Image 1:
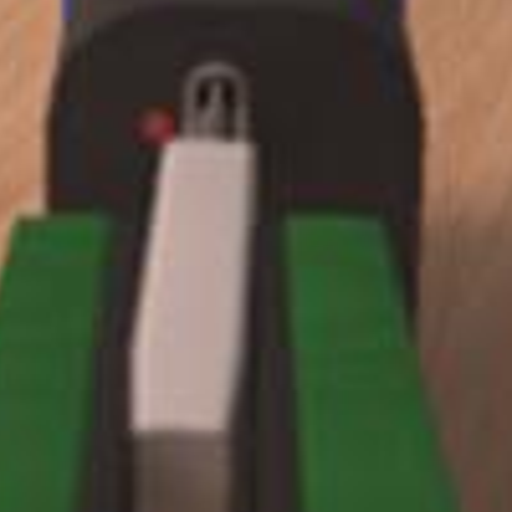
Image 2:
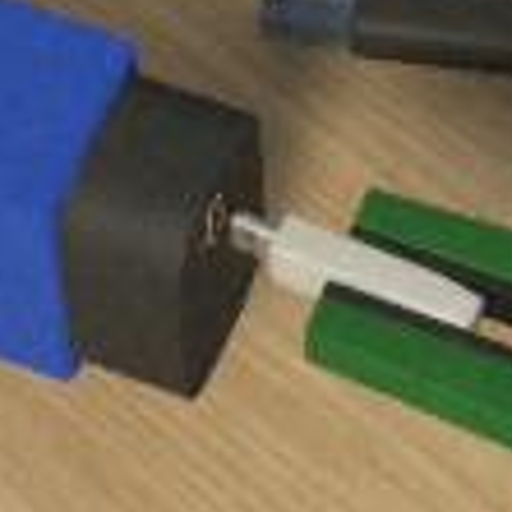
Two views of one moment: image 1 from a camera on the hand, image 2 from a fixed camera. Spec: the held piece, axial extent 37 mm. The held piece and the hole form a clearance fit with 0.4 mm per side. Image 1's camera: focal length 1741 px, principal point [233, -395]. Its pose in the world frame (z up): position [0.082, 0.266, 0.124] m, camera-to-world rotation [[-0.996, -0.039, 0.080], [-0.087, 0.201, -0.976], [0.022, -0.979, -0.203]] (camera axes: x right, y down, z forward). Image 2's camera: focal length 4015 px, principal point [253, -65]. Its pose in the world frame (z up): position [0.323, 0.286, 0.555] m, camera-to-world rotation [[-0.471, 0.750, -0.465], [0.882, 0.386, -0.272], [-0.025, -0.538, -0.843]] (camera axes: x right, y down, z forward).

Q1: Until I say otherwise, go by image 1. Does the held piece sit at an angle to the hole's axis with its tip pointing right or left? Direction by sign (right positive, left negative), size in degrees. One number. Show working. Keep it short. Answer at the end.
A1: Tip at [214, 154]
30 mm back along its center line: [188, 413]
If it were straight, that would be at [213, 414]
The difference has a component of 24.6 px left
At about 16.9 px/mm, that's 24.6 / 16.9 = 1.5 mm
Its back end leans asin(1.5 / 30) = 3° that way, so its tip points right
Final answer: +3

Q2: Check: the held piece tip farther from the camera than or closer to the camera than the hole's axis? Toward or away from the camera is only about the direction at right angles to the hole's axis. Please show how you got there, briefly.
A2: Image 1: tip at [214, 154], hole at [215, 126]
Image 2: tip at [234, 227], hole at [215, 218]
Let g be the gap along the axis, d the offset away from image 1's camera, and s the offset to the right in image 1
s ≈ -0.1 mm
In image 1 it looks 2.0 mm out along the axis: 0.48 g + 0.88 d = 2.0
In image 2 it looks 2.9 mm out along the axis: 0.98 g + 0.19 d + 0.09 s = 2.9
Solving: g = 2.8 mm, d = 0.7 mm
Final answer: farther

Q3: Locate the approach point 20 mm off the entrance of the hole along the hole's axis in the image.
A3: [215, 276]

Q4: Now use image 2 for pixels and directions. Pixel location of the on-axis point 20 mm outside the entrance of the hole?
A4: [347, 265]

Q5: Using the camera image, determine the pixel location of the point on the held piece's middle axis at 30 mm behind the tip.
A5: [428, 307]

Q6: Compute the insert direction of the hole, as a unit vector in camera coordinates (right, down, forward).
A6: [-0.92, -0.31, 0.23]

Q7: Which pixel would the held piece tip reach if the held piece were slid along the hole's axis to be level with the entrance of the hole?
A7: [215, 221]

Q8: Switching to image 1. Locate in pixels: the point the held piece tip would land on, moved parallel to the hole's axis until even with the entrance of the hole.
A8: [214, 135]
